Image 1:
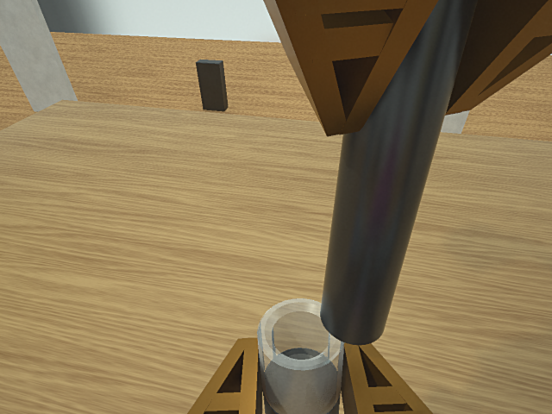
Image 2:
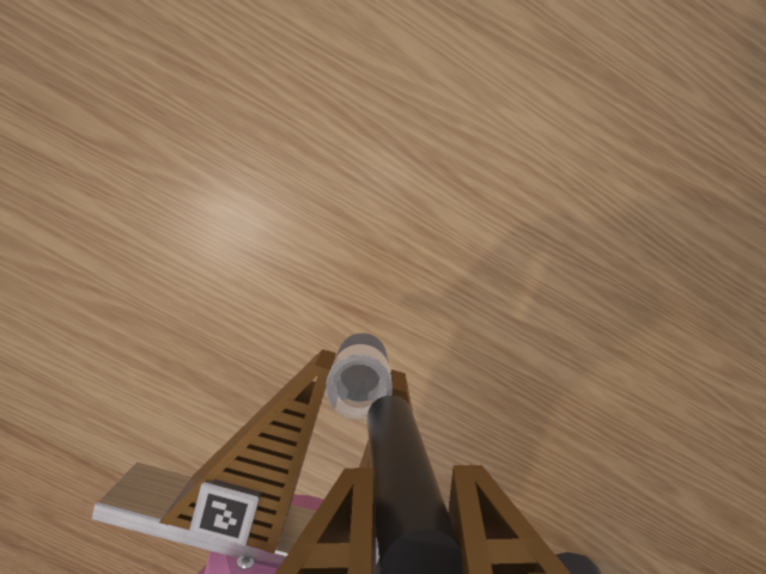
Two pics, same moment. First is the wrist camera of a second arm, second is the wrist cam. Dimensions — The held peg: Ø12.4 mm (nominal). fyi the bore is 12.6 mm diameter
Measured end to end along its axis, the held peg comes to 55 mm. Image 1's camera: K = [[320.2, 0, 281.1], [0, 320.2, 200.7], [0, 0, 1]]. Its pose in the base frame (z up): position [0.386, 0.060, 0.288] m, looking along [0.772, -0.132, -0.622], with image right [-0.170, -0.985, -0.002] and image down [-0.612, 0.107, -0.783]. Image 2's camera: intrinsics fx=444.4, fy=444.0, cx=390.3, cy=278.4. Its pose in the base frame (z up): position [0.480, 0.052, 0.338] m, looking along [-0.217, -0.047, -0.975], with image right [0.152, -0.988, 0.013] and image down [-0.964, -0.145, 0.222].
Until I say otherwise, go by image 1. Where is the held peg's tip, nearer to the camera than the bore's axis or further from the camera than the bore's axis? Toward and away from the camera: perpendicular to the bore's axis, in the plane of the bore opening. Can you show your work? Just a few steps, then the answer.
Image 1: tip at [351, 317], bore at [300, 328]
Image 2: tip at [389, 417], bore at [359, 387]
Let g be the gap along the axis, d the offset away from image 1's camera, and s the offset to the right in image 1
s ≈ 10.2 mm
In image 1 it looks 2.2 mm out along the axis: 0.66 g + 0.75 d - 0.08 s = 2.2
In image 2 it looks 6.9 mm out along the axis: 0.26 g - 0.9 d + 0.34 s = 6.9
Solving: g = 6.7 mm, d = -1.9 mm
Answer: Nearer
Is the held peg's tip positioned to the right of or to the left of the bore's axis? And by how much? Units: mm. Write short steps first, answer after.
Tip at [351, 317], bore at [300, 328]
Gap along the axis ≈ 6.7 mm
Pushed straight in, it lands at [349, 340]
Its miss has a component of 49.7 px to the right
Scale that way ≈ 4.85 px/mm
Offset = 49.7 / 4.85 = 10.2 mm
Answer: Right, 10.2 mm
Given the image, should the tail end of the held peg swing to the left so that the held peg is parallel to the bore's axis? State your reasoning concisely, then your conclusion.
Tip at [351, 317]
30 mm back along its center line: [380, 177]
If it were straight, that would be at [364, 173]
The difference has a component of 14.9 px to the right
At about 6.88 px/mm, that's 14.9 / 6.88 = 2.2 mm
Its tail end leans asin(2.2 / 30) = 4° that way, so its tip points to the left
Answer: Yes
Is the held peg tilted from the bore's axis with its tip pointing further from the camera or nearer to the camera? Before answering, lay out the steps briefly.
If it were straight, the held peg would be seen about 44° from end-on
It's seen about 42° from end-on
Its tail end leans 44 - 42 = 2° nearer to the camera, so its tip points further from the camera
Answer: Further
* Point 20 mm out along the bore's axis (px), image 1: [299, 252]
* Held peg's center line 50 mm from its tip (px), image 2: [418, 547]
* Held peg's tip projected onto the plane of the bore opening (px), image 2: [388, 409]
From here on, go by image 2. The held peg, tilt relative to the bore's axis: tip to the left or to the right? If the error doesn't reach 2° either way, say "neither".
Left
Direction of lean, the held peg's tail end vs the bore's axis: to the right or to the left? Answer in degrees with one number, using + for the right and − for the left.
3
